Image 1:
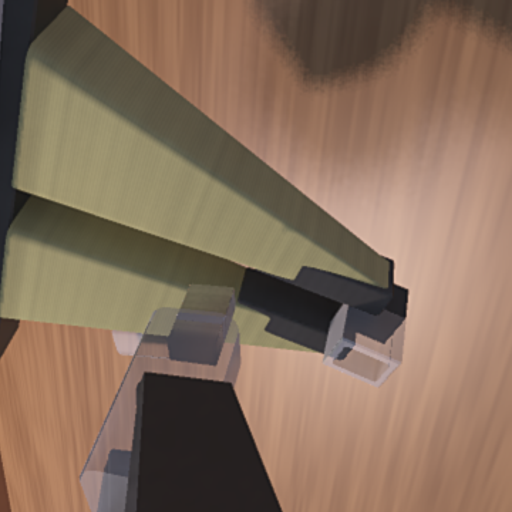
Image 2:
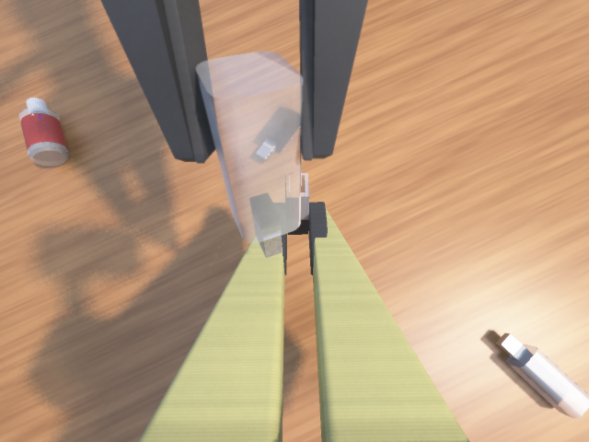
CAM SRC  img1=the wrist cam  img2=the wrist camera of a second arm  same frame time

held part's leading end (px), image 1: (213, 295)
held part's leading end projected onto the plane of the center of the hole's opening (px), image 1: (223, 270)
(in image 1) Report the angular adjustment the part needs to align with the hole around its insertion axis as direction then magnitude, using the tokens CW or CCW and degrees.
CW 23.2
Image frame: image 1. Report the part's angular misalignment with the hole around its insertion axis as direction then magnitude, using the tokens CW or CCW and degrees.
CCW 23.2
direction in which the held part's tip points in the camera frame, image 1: [0.33, -0.69, 0.64]
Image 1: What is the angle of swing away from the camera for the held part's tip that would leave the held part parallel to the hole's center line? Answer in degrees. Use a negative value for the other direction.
1.1
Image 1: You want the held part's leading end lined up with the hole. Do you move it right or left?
right
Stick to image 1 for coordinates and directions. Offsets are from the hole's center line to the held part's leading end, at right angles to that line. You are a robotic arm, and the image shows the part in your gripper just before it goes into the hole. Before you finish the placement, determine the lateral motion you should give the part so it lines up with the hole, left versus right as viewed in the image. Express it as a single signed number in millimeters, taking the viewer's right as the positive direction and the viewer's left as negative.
+31 mm
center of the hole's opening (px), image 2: (297, 183)
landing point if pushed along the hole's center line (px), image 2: (271, 259)
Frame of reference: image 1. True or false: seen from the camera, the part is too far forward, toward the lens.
True
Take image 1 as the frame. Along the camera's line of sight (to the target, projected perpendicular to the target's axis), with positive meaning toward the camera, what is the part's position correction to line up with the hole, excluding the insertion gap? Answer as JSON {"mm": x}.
{"mm": -16}
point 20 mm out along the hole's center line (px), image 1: (348, 439)
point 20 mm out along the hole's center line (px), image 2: (296, 138)
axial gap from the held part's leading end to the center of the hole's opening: 8 mm
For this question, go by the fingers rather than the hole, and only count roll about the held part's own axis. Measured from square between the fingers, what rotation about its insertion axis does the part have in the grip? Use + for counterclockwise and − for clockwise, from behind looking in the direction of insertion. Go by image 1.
23.2°
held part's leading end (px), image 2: (269, 244)
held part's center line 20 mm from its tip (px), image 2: (262, 193)
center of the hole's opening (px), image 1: (360, 364)
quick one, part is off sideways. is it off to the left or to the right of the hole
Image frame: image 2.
to the left
